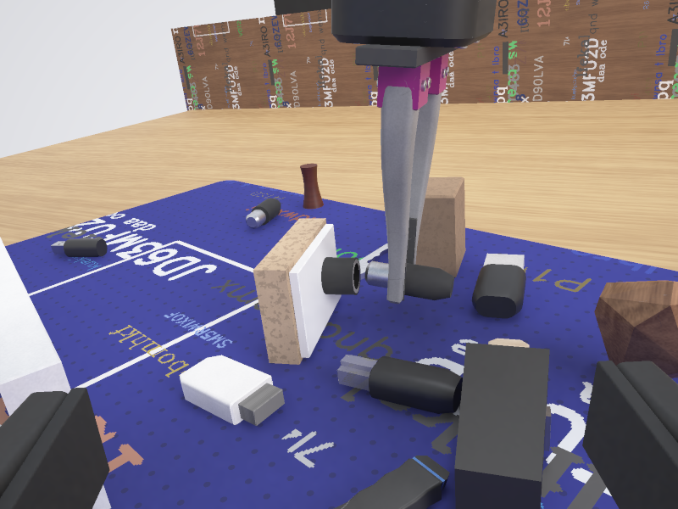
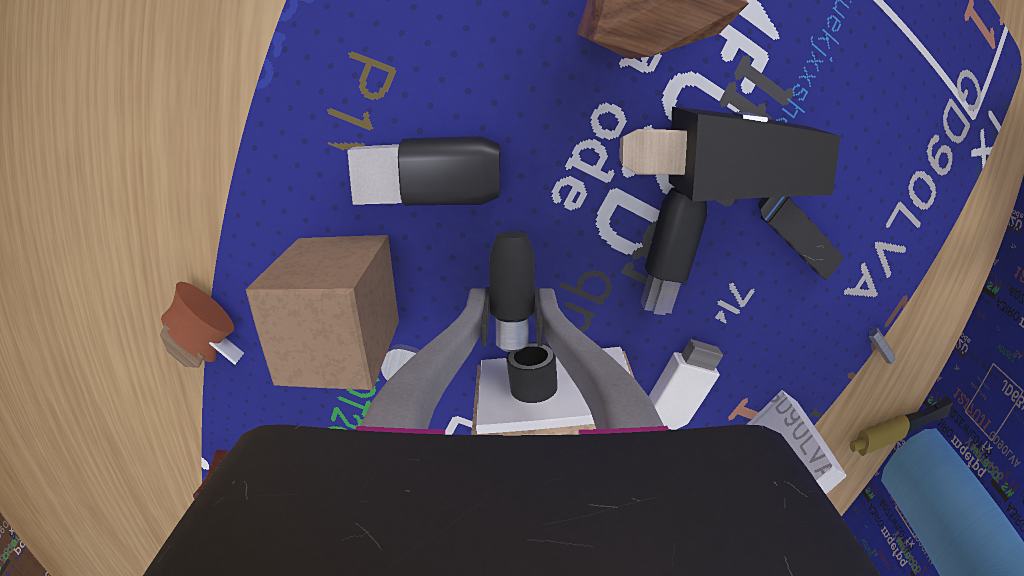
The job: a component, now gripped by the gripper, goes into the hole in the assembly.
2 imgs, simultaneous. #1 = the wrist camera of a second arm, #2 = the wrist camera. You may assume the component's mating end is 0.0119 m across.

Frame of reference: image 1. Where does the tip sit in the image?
(367, 272)
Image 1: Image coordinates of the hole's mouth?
(356, 276)
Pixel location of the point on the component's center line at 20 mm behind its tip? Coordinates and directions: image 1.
(407, 279)
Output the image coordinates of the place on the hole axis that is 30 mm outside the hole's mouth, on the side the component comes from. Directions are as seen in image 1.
(418, 277)
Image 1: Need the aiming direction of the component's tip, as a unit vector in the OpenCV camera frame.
[-0.94, -0.15, 0.30]
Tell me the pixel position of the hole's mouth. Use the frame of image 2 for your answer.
(530, 355)
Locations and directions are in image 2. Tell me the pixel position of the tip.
(512, 346)
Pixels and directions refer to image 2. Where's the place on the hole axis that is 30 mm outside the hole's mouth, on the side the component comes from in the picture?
(523, 282)
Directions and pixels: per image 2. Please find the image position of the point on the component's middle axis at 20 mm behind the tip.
(512, 295)
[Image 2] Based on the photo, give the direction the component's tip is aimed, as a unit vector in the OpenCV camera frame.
[0.00, 0.94, 0.33]
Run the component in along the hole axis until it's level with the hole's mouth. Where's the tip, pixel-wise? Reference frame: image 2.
(513, 355)
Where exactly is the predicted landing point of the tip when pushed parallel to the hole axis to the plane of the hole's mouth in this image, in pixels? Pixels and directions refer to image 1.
(359, 272)
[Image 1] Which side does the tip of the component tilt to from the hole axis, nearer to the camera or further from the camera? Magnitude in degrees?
2.4 degrees further
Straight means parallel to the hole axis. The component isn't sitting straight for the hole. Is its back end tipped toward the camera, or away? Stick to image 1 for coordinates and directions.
Toward
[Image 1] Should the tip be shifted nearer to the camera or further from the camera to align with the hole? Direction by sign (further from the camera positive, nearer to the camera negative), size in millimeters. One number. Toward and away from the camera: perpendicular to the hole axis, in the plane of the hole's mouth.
-6.3
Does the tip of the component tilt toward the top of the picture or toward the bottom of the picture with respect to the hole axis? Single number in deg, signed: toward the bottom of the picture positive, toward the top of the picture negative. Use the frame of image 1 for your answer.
-8.8
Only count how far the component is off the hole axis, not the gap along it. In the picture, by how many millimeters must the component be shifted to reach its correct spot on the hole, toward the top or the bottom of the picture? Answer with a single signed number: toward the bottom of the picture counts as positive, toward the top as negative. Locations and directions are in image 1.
+1.9 mm
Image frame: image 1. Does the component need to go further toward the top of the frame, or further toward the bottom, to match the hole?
Further toward the bottom
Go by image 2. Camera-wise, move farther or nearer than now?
Nearer
